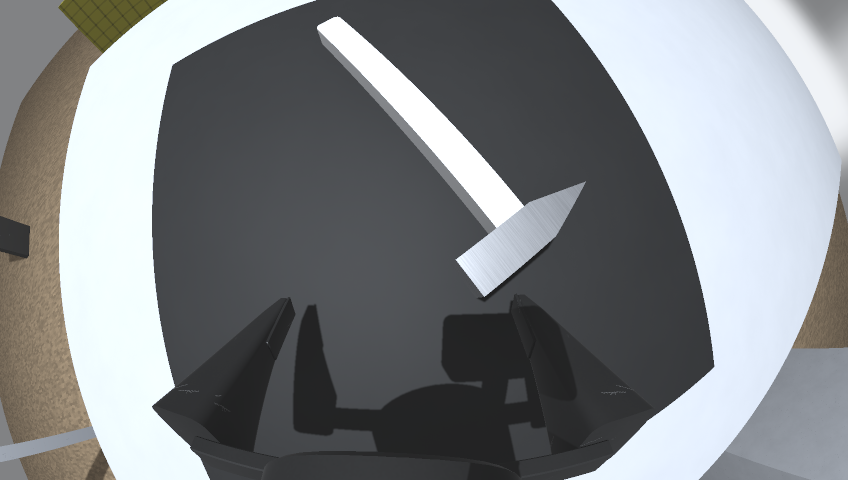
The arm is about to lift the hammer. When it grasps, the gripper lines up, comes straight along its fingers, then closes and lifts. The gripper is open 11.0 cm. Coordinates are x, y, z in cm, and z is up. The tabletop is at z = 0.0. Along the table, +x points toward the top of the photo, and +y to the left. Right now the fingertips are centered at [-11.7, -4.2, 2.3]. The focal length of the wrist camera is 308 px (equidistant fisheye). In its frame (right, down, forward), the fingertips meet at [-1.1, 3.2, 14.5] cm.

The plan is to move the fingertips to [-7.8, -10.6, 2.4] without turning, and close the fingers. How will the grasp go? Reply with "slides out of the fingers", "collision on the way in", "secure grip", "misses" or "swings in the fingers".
slides out of the fingers
